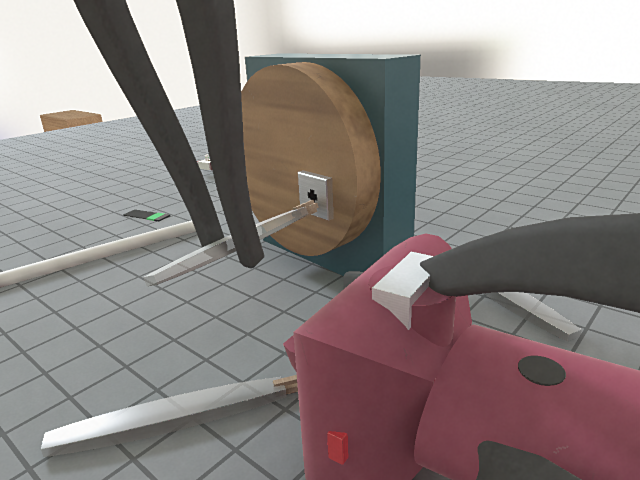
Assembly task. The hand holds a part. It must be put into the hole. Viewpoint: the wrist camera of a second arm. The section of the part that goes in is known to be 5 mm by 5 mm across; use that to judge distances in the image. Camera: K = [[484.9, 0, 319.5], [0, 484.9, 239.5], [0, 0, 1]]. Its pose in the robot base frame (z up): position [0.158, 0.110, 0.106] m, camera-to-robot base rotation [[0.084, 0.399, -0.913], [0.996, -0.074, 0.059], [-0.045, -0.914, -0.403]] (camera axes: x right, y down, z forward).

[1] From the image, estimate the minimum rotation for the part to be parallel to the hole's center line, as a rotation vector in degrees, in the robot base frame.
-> [1, 0, -9]

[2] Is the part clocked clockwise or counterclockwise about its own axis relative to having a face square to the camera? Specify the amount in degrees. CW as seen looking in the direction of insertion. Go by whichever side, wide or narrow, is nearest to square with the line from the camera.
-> Unclear from this view: probably between 23.0° clockwise and 7.0° counterclockwise. A closer look or another angle would help.

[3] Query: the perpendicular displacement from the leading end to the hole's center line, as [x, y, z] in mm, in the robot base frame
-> [-1.7, -1.4, 3.2]

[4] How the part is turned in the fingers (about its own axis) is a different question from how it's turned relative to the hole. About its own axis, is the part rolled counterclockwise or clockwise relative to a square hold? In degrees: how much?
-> Hard to tell from this view: somewhere between 2.0° counterclockwise and 32.0° counterclockwise. I'd look again from closer, or from another side.

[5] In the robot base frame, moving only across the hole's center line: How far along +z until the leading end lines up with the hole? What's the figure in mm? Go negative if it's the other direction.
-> 3.2

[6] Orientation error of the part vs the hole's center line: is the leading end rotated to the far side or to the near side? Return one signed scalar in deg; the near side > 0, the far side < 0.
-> -8.7

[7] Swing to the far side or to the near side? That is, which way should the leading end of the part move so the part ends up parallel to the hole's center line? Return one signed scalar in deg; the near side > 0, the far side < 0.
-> 8.7

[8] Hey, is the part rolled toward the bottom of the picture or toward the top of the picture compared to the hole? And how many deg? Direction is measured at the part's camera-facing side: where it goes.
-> Can't tell exactly from this view: probably between 44.0° up and 14.0° up. I'd look again from closer, or from another side.

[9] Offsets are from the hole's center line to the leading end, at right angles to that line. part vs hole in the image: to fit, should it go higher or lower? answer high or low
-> high

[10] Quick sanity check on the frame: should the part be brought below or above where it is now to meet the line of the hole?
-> Above

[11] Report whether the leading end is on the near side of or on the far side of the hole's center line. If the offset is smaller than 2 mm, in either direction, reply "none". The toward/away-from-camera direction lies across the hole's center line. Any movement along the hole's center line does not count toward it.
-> none

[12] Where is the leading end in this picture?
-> [313, 206]

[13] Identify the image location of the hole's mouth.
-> [312, 196]

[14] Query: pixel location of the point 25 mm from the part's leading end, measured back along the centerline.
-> [271, 225]

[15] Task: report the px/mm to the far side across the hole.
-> 1.6

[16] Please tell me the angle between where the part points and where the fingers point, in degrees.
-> 76.7

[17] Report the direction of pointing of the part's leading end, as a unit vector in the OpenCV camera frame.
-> [0.61, -0.33, 0.72]

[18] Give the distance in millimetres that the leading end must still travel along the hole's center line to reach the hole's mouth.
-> 1.5 mm

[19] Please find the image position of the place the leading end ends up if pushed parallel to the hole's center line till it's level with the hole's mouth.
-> [316, 205]
